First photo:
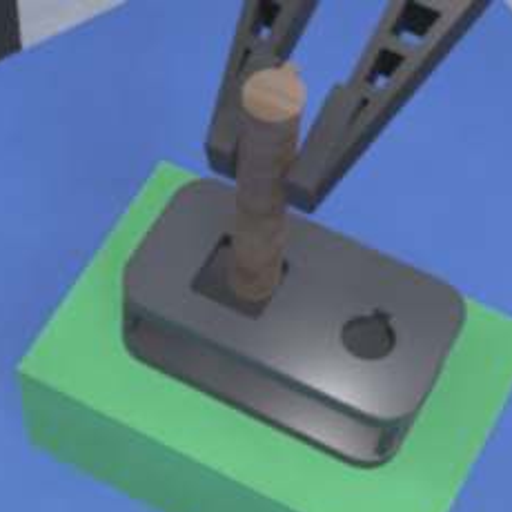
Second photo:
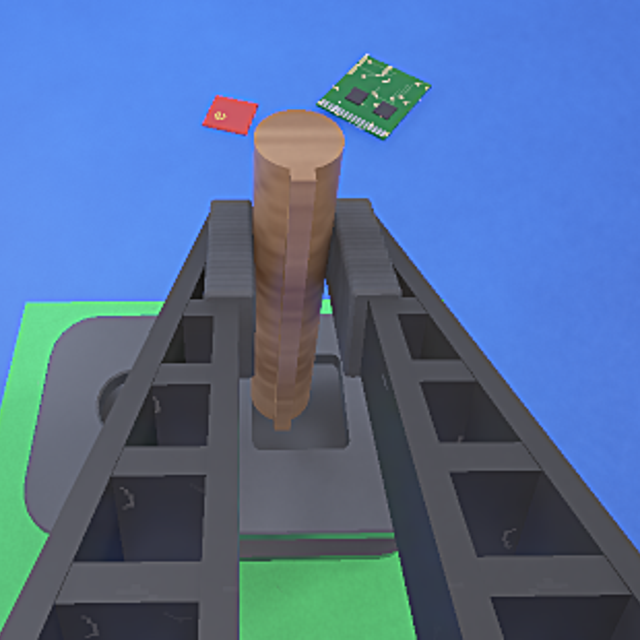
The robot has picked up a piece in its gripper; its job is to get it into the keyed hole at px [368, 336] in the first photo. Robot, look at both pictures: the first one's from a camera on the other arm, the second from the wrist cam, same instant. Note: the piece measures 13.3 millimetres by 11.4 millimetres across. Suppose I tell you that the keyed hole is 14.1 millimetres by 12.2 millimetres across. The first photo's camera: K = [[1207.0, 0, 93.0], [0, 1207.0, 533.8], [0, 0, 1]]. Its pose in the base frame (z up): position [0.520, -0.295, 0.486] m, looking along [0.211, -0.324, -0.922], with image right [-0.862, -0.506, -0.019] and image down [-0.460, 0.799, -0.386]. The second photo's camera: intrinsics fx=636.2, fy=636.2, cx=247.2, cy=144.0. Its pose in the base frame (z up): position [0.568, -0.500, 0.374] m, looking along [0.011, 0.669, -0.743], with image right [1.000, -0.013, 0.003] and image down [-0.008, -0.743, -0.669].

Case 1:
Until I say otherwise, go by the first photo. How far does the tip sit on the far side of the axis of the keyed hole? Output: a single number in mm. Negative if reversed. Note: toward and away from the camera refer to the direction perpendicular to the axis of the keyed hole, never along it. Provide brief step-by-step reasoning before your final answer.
The first photo: tip at (253,278), keyed hole at (368,336)
The second photo: tip at (280,391), keyed hole at (129,401)
Let g be the gap along the axis, d the offset away from the first photo's camera, and s the offset to the right in the first photo
s ≈ -28.9 mm
In the first photo it looks 4.6 mm out along the axis: 0.56 g + 0.83 d + 0.07 s = 4.6
In the second photo it looks -10.4 mm out along the axis: 0.38 g - 0.91 d + 0.19 s = -10.4
Solving: g = 2.4 mm, d = 6.4 mm
Final answer: 6.4
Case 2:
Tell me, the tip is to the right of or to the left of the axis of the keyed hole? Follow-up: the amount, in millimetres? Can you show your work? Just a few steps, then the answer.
Tip at (253,278), keyed hole at (368,336)
Gap along the axis ≈ 2.4 mm
Pushed straight in, it lands at (252,284)
Its miss has a component of 125.2 px left
Scale that way ≈ 4.33 px/mm
Offset = 125.2 / 4.33 = 28.9 mm
Final answer: Left, 28.9 mm
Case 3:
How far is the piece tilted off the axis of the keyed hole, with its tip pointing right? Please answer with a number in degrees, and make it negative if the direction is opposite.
1
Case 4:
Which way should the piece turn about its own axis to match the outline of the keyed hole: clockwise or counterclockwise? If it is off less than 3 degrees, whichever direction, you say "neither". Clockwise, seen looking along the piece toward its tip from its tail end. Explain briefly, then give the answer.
Across its tip, its midline runs from (232,268) to (275,288)
Matched to the keyed hole, that would run from (232,268) to (275,288)
So it's rolled about 0°
Final answer: neither
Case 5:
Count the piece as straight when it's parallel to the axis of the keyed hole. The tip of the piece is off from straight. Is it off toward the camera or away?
away
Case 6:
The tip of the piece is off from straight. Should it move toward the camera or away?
toward
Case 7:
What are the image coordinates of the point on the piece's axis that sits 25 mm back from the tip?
(260,219)
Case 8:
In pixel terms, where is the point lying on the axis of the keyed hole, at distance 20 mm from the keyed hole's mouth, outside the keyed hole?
(386,286)
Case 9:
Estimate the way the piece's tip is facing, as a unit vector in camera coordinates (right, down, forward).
[0.07, 0.30, 0.95]
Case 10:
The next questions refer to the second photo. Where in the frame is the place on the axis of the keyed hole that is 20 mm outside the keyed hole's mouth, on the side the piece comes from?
(113,359)
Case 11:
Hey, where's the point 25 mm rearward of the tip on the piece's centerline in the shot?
(285,320)
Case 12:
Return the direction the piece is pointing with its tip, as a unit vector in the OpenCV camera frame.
[0.00, 0.74, 0.67]
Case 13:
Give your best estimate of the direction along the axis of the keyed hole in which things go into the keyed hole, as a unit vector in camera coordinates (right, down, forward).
[0.00, 0.67, 0.74]
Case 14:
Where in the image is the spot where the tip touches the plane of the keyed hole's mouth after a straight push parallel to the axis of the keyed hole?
(279,396)
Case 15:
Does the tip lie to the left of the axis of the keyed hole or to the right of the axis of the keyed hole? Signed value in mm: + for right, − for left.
29.4
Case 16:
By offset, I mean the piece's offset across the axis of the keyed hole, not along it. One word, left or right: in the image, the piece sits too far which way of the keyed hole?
right
